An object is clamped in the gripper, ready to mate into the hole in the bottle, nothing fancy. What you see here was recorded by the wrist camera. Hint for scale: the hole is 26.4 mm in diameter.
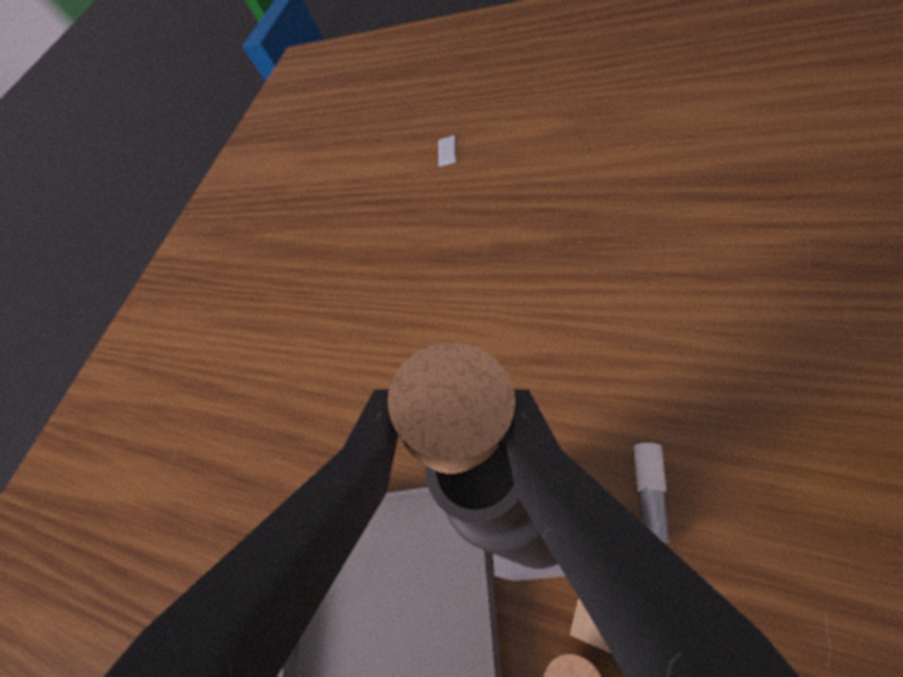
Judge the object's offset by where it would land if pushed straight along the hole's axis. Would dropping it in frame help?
Yes
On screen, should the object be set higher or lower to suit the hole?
lower
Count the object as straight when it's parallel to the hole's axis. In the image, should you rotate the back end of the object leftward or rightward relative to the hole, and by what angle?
Leftward, 18°
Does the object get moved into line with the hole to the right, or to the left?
left
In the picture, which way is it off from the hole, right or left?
right
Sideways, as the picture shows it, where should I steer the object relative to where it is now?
Further left
